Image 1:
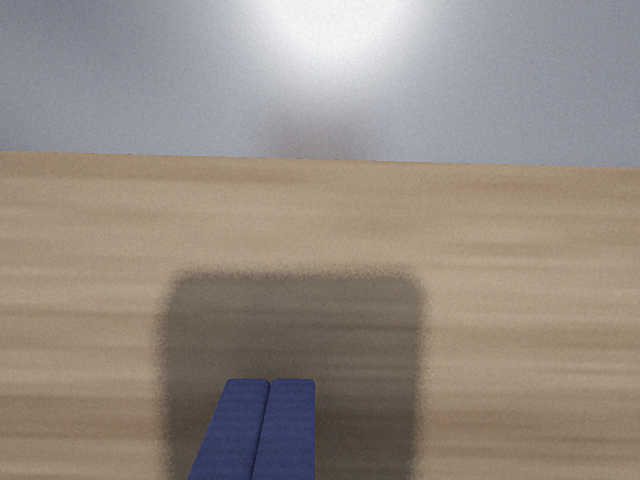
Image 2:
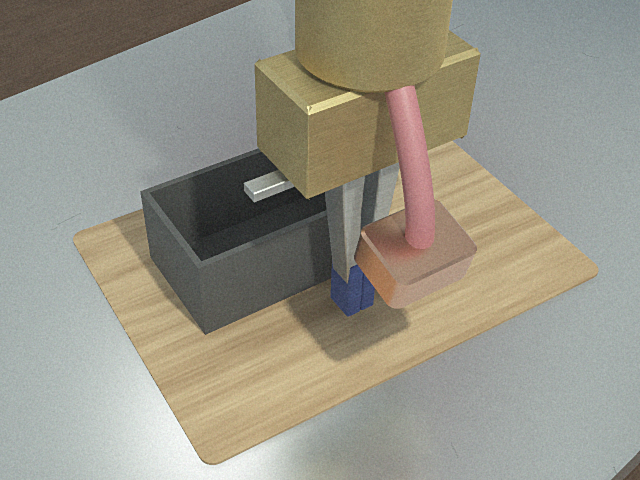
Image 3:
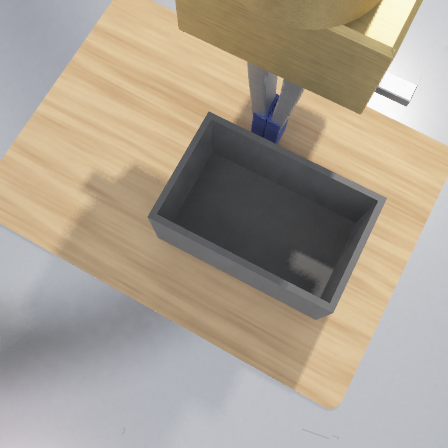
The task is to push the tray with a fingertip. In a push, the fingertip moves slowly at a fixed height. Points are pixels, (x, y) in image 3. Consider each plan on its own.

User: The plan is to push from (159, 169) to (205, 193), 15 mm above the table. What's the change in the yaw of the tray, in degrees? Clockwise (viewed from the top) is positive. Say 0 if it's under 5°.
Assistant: 0

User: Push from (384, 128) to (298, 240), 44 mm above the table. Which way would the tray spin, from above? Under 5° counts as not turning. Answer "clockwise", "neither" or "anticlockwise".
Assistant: clockwise

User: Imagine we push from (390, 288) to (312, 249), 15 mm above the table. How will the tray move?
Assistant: It slides along with almost no turn.

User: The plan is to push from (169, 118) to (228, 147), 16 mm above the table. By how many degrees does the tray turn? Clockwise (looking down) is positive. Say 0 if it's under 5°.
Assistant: 9

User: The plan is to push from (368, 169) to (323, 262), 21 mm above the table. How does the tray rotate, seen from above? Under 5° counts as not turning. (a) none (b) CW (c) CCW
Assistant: b

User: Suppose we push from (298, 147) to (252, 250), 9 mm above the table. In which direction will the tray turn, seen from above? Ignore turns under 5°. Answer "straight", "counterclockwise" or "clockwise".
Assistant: straight

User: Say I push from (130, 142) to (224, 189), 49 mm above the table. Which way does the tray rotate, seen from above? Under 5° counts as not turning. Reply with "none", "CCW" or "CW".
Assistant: none

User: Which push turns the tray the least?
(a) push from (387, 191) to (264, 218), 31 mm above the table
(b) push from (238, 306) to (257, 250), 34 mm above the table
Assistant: (b)

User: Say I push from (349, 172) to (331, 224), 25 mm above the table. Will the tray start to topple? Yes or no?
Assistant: No

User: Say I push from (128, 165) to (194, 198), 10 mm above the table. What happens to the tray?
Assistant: It slides along with almost no turn.
